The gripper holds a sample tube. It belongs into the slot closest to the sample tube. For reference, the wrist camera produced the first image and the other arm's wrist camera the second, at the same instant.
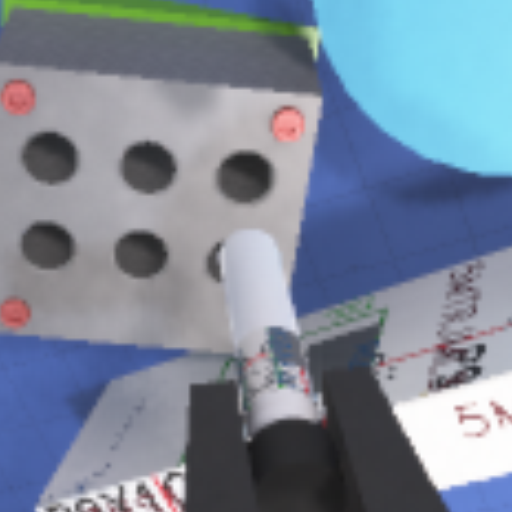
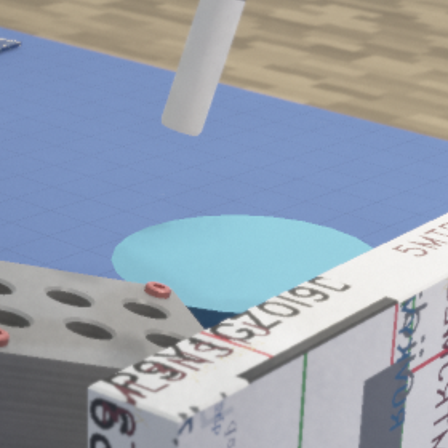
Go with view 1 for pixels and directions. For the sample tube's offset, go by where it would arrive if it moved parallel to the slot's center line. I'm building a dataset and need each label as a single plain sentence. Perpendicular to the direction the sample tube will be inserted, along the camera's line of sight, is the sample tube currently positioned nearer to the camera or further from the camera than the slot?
It is positioned nearer to the camera.
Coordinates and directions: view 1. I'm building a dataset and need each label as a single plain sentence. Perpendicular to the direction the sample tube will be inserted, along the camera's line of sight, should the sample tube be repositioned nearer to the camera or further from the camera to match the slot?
It should be repositioned further from the camera.
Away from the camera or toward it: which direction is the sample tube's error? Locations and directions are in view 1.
Toward the camera.
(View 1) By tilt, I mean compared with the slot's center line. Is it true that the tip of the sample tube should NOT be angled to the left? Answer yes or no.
yes
